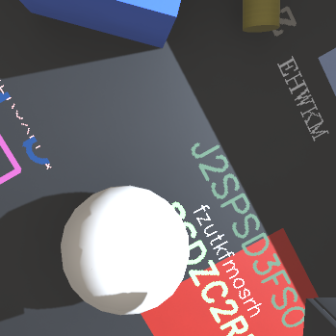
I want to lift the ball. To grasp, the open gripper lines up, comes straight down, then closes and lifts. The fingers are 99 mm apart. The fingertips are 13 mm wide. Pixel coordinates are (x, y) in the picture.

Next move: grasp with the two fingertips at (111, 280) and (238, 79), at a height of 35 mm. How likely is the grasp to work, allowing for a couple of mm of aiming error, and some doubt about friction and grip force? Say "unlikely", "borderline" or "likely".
unlikely
